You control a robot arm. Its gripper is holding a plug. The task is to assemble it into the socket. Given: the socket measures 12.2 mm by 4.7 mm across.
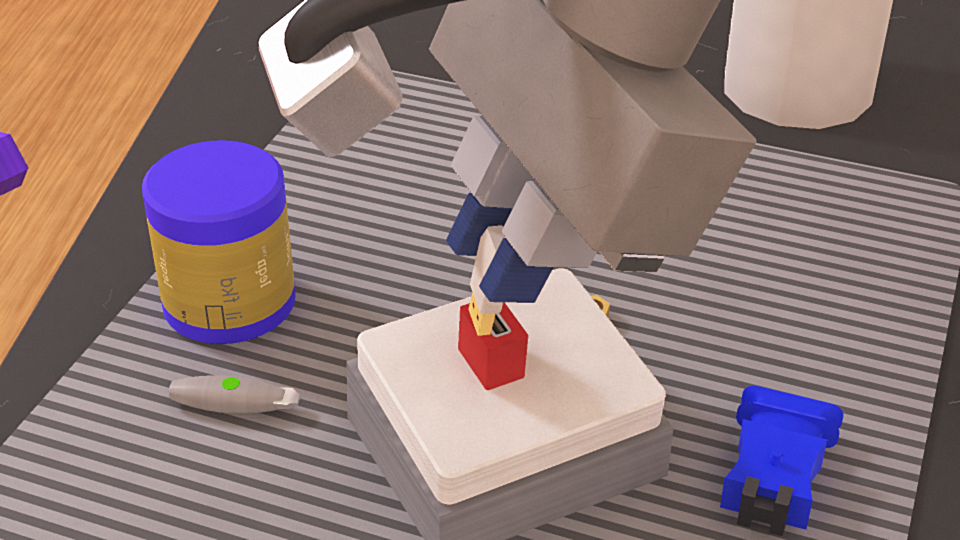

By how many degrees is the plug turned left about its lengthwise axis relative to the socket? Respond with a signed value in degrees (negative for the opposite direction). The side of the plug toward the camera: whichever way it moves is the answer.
10.9
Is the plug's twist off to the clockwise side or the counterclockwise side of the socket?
clockwise
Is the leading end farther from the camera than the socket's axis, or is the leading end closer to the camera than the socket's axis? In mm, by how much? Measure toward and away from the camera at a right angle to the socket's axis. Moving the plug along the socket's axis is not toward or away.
Closer, 7 mm
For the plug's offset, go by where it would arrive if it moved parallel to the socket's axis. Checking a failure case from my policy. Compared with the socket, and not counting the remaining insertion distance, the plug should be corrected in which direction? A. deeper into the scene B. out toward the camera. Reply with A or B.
A
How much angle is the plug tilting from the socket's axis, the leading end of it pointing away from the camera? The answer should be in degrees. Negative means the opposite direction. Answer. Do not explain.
4.0
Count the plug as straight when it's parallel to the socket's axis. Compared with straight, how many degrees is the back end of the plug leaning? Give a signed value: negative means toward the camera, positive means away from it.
-4.0°
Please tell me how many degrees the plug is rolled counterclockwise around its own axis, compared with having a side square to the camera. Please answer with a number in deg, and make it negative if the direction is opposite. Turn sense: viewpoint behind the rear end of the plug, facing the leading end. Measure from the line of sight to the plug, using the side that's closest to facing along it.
26.1
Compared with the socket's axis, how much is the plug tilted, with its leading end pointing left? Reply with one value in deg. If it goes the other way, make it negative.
6.8
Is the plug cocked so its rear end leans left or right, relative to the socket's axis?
Right
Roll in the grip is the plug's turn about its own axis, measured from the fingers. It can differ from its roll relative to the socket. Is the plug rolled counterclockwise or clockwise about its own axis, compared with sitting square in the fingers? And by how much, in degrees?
Clockwise, 10.6 deg
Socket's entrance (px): (493, 321)
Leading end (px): (479, 321)
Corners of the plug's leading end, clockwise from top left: (468, 309), (480, 307), (490, 334), (477, 336)
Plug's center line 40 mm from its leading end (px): (499, 240)
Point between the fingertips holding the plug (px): (489, 271)
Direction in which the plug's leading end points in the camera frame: [-0.16, 0.67, 0.73]
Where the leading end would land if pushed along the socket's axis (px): (478, 335)
